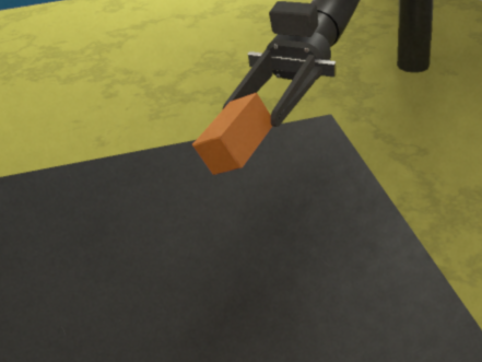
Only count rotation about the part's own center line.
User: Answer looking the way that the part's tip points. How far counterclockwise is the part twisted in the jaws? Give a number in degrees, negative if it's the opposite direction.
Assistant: -27.1

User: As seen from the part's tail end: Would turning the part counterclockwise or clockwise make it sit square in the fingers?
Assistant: counterclockwise
